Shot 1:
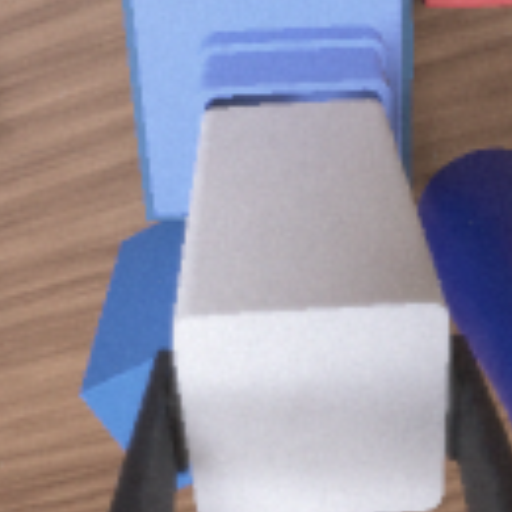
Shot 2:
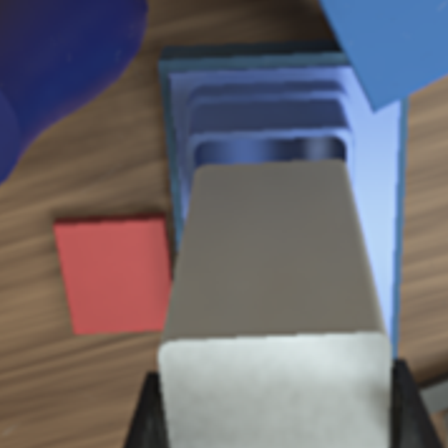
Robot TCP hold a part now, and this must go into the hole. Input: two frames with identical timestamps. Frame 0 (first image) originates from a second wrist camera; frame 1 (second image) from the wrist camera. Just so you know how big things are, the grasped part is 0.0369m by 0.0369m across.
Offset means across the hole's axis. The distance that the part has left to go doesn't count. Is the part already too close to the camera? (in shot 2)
No
